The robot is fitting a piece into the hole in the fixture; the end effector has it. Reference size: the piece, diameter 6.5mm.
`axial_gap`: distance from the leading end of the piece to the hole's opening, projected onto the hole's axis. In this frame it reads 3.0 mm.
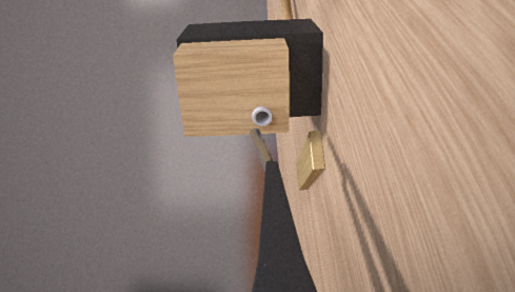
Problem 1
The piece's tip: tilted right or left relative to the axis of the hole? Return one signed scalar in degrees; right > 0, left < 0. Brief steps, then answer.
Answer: Tip at (254, 132)
20 mm back along its center line: (262, 150)
If it were straight, that would be at (255, 151)
The difference has a component of 7.4 px right
At about 1.89 px/mm, that's 7.4 / 1.89 = 3.9 mm
Its rear end leans asin(3.9 / 20) = 11° that way, so its tip points left
=> -11
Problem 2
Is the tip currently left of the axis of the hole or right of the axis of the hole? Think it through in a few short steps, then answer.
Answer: Tip at (254, 132), hole at (262, 117)
Gap along the axis ≈ 3.0 mm
Pushed straight in, it lands at (254, 130)
Its miss has a component of 8.3 px left
Scale that way ≈ 1.71 px/mm
Offset = 8.3 / 1.71 = 4.9 mm
=> left
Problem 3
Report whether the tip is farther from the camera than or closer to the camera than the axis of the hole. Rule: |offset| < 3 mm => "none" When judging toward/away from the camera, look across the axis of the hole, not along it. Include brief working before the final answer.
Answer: Tip at (254, 132), hole at (262, 117)
Gap along the axis ≈ 3.0 mm
Pushed straight in, it lands at (254, 130)
Its miss has a component of 12.0 px farther from the camera
Scale that way ≈ 1.49 px/mm
Offset = 12.0 / 1.49 = 8.1 mm
=> farther
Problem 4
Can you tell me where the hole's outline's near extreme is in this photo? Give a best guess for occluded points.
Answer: (262, 111)
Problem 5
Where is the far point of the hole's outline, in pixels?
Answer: (262, 123)
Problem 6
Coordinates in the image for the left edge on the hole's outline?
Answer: (255, 118)
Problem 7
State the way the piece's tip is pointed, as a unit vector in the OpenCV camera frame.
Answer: [-0.24, -0.32, 0.92]
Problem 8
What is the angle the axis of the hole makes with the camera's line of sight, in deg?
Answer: 28°
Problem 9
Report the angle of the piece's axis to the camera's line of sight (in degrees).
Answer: 32°
